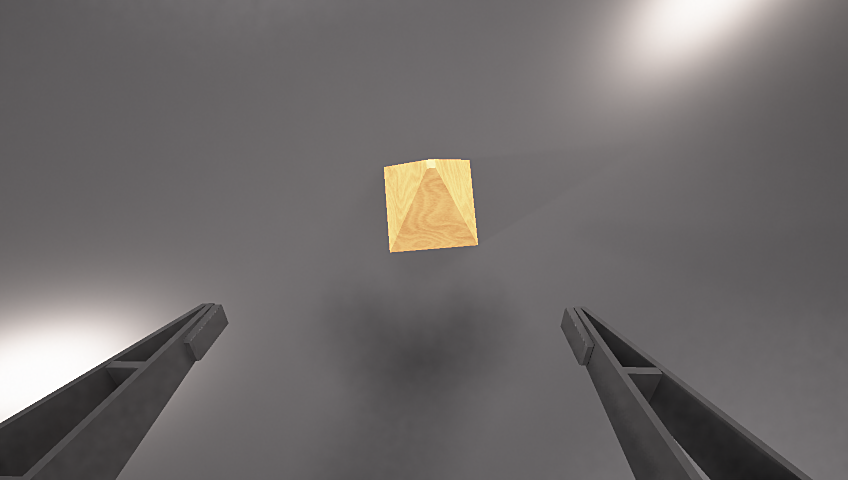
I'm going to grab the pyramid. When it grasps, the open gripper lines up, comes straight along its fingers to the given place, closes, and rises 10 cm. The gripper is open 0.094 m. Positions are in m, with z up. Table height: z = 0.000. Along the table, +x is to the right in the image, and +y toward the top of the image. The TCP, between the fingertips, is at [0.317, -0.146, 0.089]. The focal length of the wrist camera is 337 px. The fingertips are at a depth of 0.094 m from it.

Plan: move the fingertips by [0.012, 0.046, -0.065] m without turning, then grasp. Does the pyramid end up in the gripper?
Yes

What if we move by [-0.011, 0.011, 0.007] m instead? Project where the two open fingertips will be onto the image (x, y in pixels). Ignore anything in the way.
[173, 274] and [529, 276]

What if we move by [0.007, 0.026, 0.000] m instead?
[255, 223] and [582, 225]
